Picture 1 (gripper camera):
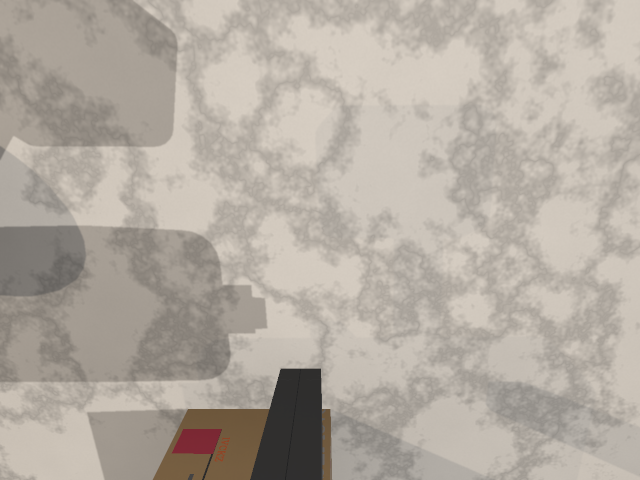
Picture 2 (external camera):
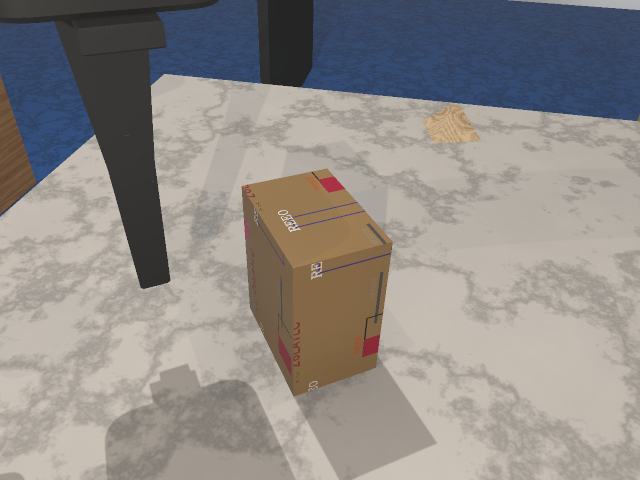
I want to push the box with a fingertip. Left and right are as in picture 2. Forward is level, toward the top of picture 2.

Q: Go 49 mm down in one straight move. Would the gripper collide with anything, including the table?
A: Yes.
